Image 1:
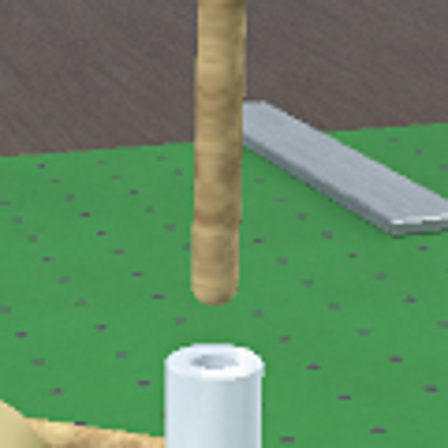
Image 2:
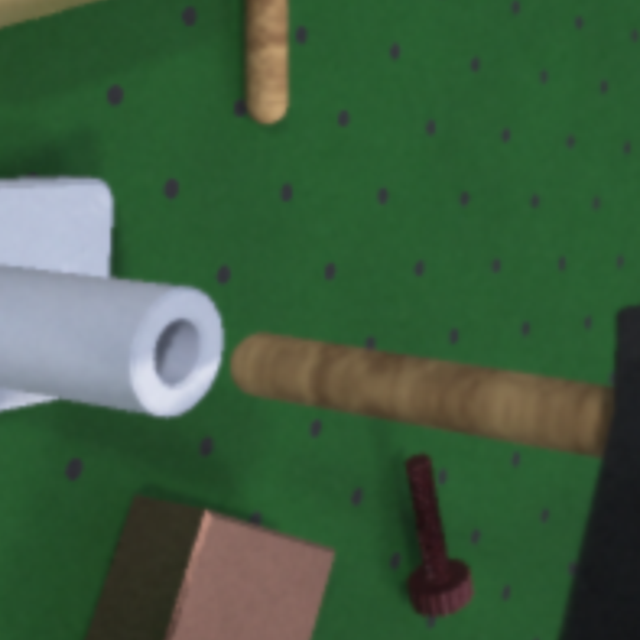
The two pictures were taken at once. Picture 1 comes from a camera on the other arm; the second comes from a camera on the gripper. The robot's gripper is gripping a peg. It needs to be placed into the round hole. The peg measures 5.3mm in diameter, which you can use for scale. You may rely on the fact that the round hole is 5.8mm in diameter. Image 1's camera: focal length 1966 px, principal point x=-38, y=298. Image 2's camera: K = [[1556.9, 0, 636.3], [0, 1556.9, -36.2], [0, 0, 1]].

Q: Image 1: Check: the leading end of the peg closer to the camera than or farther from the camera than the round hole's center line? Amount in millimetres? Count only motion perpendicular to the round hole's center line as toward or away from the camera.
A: 0.0 mm
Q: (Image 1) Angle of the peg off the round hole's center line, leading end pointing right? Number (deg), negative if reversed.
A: -1
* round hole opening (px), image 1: x=213, y=359
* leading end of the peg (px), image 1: x=214, y=305
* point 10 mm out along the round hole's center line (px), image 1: x=214, y=278
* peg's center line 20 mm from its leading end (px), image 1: x=218, y=137
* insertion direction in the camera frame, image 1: [0.03, 0.95, 0.31]
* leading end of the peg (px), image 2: x=238, y=360
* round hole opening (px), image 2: x=181, y=351
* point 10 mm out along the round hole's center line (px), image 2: x=267, y=364
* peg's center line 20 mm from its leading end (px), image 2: x=426, y=392
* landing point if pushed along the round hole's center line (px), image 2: x=180, y=352
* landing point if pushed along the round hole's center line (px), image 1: x=213, y=359
